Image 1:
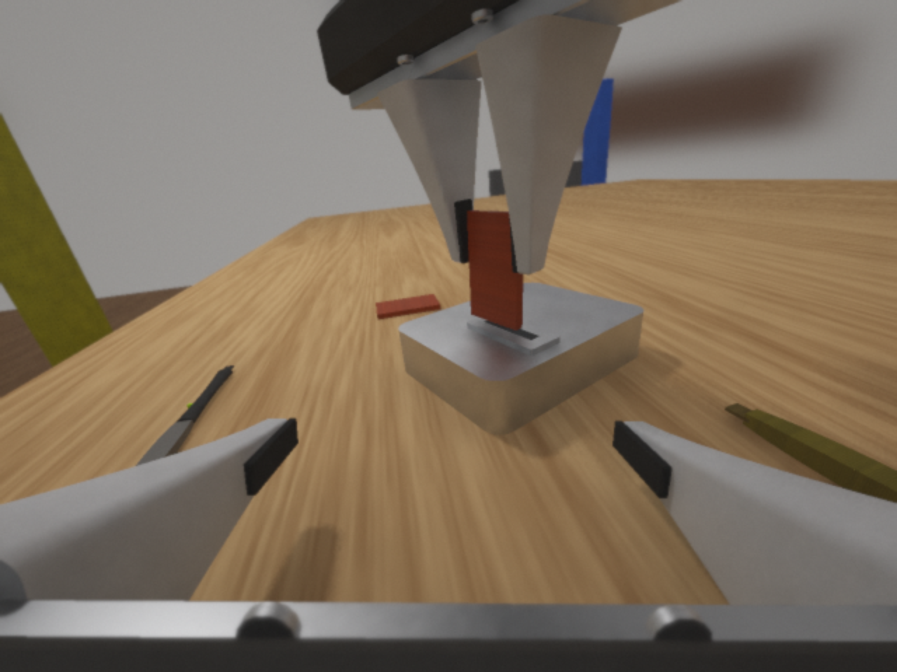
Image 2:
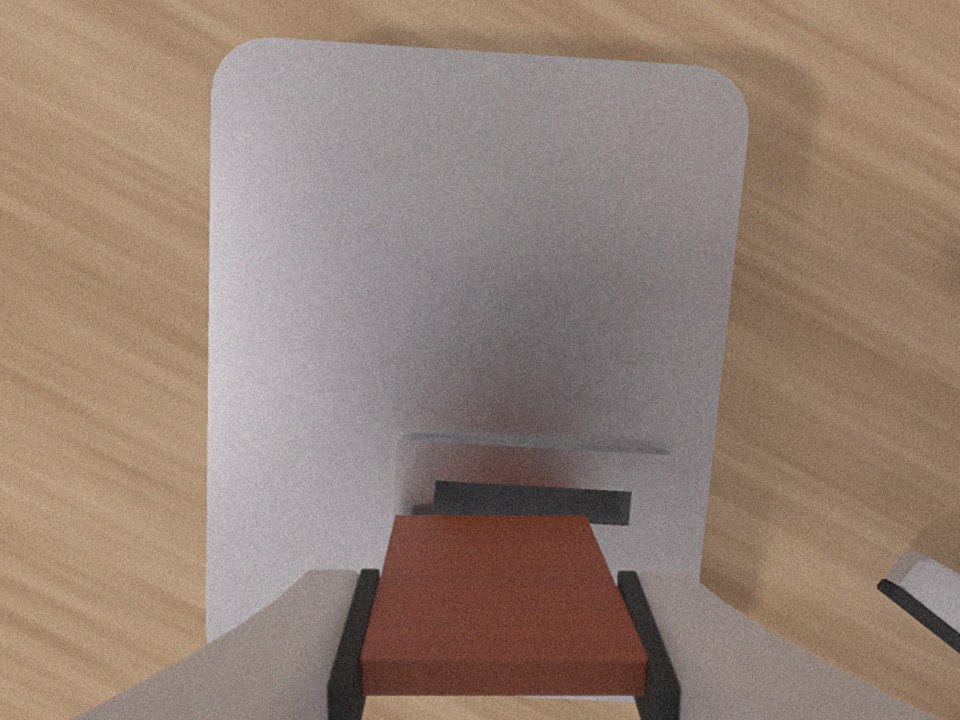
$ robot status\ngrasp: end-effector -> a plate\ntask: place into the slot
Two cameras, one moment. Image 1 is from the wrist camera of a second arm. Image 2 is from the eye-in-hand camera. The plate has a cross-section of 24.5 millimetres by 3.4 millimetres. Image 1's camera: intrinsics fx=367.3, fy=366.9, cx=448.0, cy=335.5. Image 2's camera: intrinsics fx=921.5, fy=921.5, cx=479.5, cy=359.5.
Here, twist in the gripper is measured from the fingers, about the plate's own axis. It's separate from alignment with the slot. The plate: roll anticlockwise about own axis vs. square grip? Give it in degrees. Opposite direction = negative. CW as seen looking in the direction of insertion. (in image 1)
0.0
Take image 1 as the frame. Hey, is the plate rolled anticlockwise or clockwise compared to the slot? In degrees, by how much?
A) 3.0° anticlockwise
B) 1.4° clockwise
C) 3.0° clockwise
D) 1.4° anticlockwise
A
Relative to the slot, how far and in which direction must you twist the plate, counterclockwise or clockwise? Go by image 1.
Twist it 3.0° clockwise.
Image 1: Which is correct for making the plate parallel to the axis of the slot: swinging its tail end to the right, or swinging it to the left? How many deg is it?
2.0° left
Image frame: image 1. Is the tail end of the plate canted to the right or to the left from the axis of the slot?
Right
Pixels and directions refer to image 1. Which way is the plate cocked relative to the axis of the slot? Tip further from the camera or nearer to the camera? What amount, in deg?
1.2° nearer
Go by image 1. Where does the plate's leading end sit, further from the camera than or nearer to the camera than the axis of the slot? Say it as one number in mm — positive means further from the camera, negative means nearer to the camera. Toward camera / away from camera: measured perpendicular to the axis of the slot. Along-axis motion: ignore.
+2
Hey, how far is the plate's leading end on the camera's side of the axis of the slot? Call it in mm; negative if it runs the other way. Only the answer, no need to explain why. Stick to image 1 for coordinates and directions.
-2
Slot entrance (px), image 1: (510,328)
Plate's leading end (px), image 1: (495,321)
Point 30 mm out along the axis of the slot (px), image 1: (507,249)
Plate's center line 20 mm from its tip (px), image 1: (494,270)
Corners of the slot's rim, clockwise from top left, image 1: (483,321), (492,318), (540,336), (531,340)
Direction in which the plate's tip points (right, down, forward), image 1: [0.06, 0.92, 0.39]
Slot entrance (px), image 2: (532,503)
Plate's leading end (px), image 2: (490,527)
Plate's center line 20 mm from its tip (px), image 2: (496,586)
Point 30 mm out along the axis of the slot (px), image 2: (551,603)
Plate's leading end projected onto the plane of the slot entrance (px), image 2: (490,521)
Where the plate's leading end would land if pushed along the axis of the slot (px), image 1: (495,326)
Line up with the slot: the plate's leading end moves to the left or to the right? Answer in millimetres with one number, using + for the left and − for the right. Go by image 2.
-6
